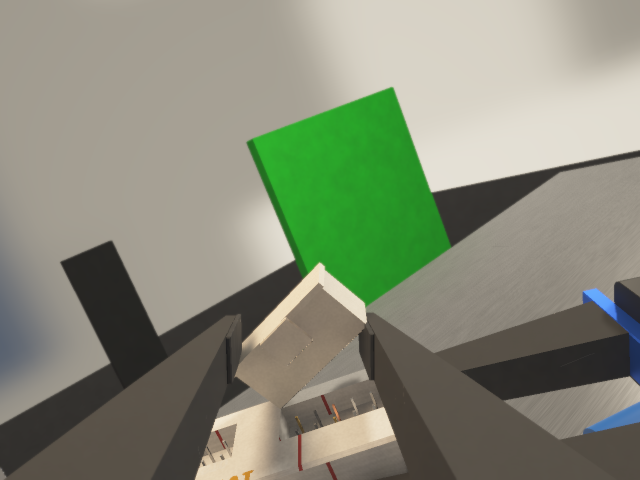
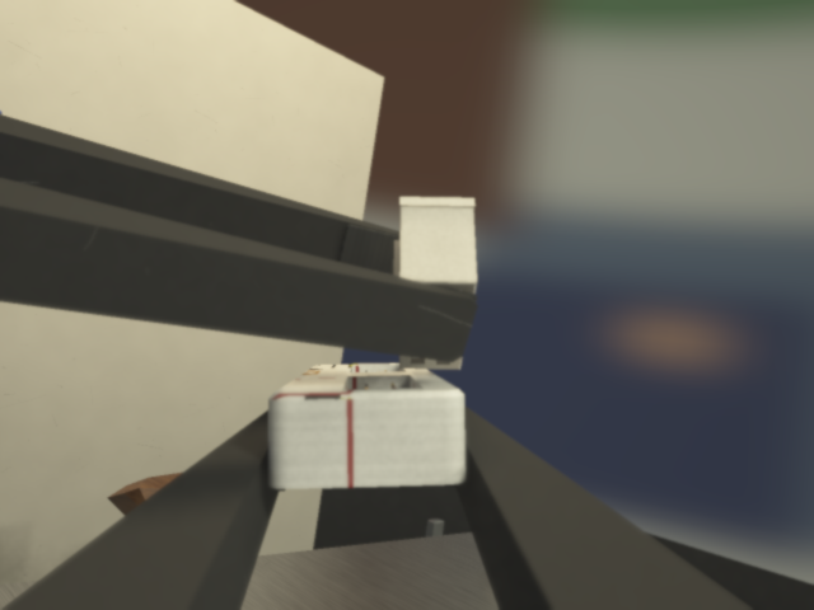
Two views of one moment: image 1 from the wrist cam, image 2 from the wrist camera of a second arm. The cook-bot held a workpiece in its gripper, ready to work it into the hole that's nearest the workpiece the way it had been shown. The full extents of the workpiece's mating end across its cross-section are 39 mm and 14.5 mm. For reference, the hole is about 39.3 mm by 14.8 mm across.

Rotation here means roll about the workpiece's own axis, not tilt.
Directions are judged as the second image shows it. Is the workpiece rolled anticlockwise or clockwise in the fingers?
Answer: anticlockwise
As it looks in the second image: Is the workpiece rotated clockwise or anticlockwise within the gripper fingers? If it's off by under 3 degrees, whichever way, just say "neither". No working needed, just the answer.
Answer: anticlockwise
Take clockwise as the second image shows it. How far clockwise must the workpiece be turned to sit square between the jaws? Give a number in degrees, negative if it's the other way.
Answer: 5
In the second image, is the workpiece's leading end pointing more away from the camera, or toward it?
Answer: toward
